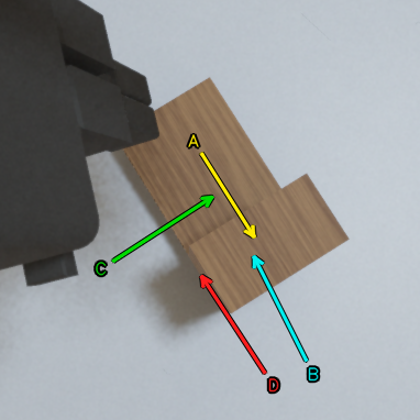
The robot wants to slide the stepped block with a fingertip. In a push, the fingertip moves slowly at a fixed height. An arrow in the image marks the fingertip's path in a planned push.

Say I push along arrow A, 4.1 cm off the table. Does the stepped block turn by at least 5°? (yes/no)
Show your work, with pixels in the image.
The push goes from (201, 153) to (253, 236).
In the image, it goes mostly down.
The center of mass is at (239, 222). Projected to the push's height, it's at (242, 219).
The push's line passes through the center of mass.
Pushing down, through the center of mass, slides it with almost no turn.
Answer: no
